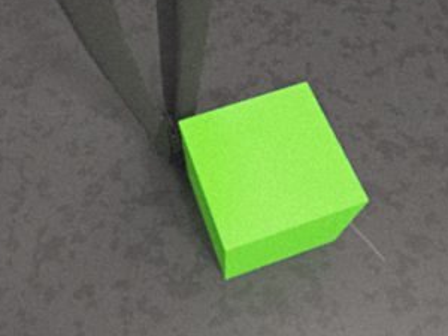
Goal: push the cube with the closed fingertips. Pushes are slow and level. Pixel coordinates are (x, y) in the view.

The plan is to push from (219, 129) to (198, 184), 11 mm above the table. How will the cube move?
It slides, and turns counterclockwise by about 30° (seen from above).

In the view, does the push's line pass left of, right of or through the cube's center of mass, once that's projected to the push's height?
Left of it

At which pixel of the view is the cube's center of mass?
(263, 186)

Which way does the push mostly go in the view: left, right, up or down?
down
